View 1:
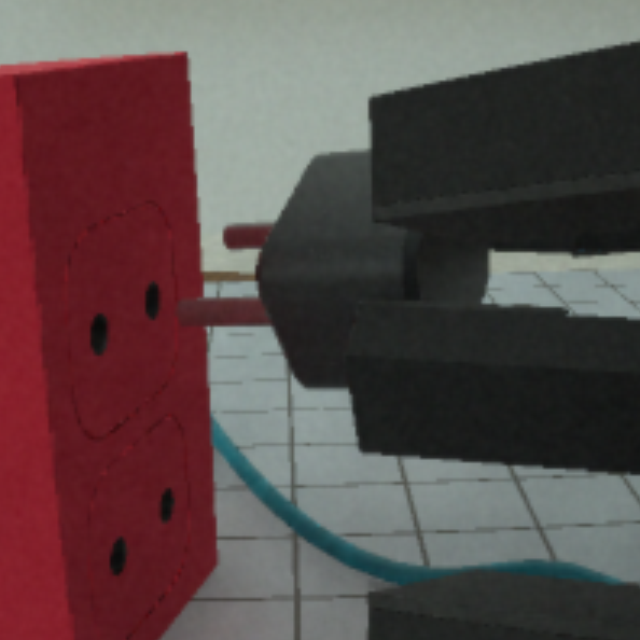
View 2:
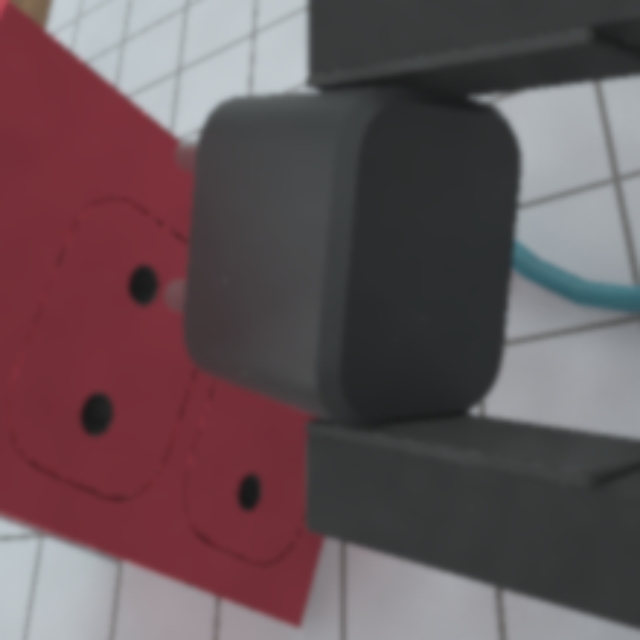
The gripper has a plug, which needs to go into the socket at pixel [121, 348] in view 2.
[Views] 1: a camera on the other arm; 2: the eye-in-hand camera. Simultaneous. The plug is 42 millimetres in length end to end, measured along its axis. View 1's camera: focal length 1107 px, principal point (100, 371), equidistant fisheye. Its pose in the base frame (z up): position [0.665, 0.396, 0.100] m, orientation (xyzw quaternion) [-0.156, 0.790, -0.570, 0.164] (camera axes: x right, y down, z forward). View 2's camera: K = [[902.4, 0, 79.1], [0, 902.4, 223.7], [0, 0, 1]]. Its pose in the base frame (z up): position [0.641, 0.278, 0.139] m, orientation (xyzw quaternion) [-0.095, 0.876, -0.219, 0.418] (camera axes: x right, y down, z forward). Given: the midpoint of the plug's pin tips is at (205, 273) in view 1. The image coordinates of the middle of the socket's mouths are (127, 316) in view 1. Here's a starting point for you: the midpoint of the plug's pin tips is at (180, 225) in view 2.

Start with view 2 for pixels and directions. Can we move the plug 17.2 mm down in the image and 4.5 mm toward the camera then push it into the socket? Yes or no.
No. Swing the plug's back end 6.6° up in the image and 9.2° away from the camera, pivoting on its tip. Twist it 26.1° clockwise, as seen from its back end. Then make that move, and push it straight in.

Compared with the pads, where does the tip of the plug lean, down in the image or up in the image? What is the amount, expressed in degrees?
6.1° up
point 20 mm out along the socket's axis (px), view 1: (257, 322)
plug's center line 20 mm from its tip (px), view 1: (319, 269)
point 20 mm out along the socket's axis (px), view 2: (232, 363)
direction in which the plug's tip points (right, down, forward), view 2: [-0.49, -0.09, 0.87]
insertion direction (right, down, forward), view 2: [-0.63, 0.02, 0.77]
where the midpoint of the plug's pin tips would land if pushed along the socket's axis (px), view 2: (150, 225)
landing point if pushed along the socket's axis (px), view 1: (171, 272)

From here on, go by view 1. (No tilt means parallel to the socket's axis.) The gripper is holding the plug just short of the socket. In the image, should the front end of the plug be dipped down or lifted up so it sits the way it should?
up
